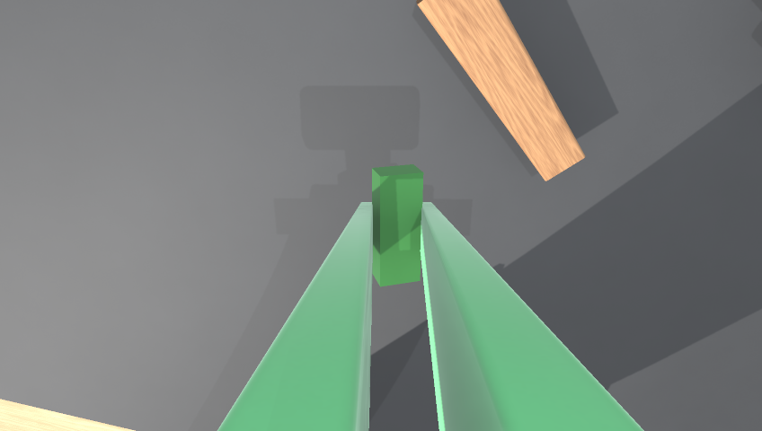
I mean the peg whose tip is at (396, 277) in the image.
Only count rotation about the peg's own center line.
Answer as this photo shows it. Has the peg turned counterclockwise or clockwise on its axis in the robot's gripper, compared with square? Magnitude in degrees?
17° counterclockwise
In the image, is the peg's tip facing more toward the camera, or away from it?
Away
